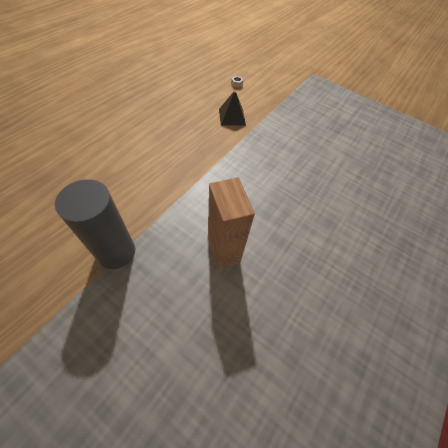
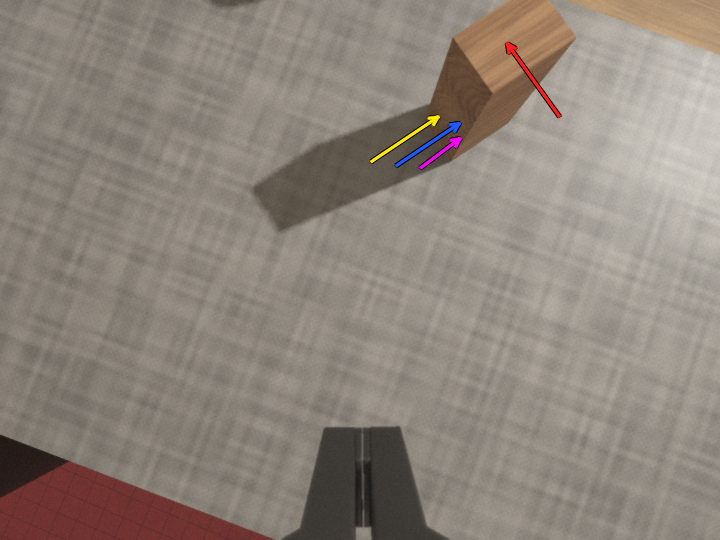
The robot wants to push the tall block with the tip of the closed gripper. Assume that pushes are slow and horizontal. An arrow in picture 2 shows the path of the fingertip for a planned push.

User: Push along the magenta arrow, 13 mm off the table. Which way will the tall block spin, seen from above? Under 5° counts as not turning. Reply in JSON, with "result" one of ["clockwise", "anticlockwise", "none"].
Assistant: {"result": "anticlockwise"}

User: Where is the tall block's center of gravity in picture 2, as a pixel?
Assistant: (485, 88)
